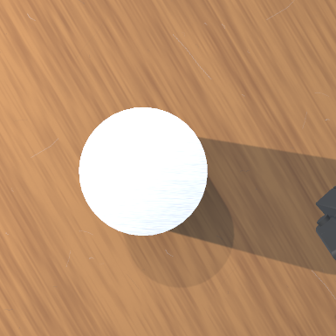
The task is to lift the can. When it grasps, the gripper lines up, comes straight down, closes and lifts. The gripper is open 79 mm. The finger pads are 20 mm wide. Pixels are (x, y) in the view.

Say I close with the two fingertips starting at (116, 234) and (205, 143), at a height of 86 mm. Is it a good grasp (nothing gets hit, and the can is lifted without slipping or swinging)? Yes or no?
Yes
